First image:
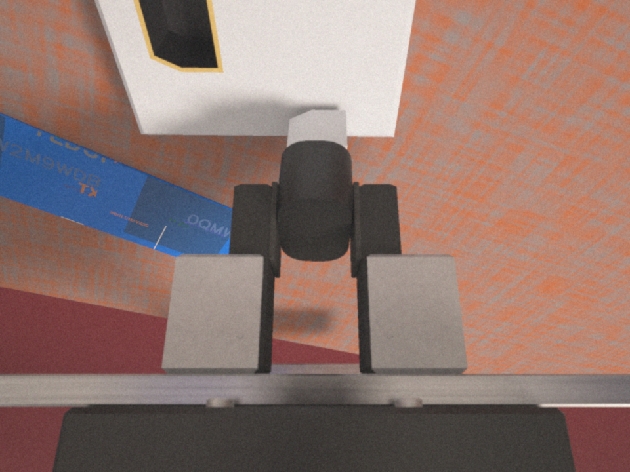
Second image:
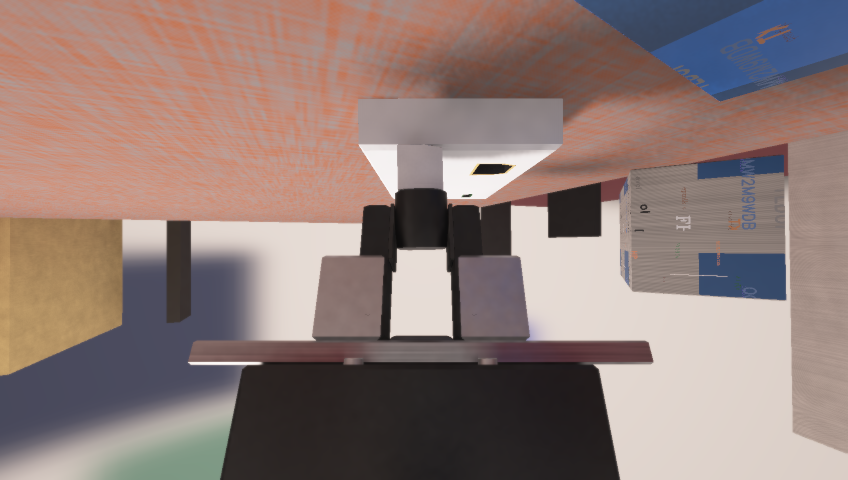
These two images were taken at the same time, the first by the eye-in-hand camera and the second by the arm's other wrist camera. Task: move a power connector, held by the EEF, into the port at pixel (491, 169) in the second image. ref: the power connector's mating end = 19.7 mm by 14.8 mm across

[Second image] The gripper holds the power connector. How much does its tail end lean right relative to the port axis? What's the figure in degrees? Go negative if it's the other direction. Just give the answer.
+1
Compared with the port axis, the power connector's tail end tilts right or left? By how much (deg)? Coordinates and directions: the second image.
right, 1 degree
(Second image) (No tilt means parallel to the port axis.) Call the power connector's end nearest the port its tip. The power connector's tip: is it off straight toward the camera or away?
Away, by 3°.
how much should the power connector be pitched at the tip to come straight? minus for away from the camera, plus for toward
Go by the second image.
+3°
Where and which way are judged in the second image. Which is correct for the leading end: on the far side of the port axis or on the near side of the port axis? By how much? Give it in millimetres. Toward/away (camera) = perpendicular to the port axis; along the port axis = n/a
near side, 33 mm
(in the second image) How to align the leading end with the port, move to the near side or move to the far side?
far side
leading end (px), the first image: (317, 139)
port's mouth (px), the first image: (178, 26)
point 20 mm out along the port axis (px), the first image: (155, 67)
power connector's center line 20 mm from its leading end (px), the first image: (316, 191)
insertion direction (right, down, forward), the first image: [0.01, -0.73, 0.68]
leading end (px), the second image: (420, 154)
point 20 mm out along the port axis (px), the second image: (492, 213)
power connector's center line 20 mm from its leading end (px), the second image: (421, 210)
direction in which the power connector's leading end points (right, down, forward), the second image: [-0.02, -1.00, 0.07]
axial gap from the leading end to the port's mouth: 2 mm
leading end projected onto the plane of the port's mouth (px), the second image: (420, 150)
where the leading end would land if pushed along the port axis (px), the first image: (317, 136)
